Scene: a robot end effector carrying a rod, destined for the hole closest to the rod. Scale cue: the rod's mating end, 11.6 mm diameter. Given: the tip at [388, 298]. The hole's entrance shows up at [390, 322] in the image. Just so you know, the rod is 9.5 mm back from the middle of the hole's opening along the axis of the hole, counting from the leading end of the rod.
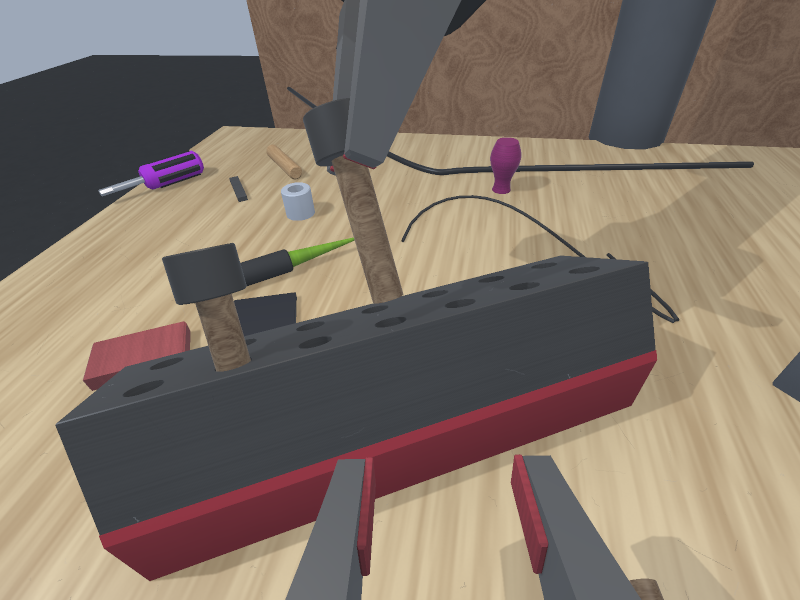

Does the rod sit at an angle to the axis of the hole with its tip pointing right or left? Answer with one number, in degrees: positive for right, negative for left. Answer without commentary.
3.8
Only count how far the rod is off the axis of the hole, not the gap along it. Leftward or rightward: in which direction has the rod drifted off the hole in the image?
Rightward
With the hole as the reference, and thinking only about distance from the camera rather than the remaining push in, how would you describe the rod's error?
Closer to the camera than the target
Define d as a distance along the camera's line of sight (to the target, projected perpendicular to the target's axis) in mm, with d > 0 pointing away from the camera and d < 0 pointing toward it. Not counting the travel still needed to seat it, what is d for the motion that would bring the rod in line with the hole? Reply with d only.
2.6
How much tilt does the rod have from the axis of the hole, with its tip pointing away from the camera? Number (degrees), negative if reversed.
-1.4
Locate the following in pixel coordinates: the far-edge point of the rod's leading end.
[387, 295]
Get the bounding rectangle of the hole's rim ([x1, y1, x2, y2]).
[374, 316, 406, 327]
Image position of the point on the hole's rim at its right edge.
[406, 318]
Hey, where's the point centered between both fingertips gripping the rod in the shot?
[351, 169]
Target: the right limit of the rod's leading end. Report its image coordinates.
[403, 294]
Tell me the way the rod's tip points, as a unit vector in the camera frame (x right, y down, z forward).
[0.26, 0.95, 0.18]
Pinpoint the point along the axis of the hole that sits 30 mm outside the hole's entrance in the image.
[373, 243]
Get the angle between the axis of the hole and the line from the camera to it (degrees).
75.8
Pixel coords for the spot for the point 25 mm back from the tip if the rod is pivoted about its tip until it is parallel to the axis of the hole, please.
[373, 230]
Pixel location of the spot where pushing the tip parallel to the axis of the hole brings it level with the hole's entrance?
[393, 323]
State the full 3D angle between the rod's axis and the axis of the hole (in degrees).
4.0
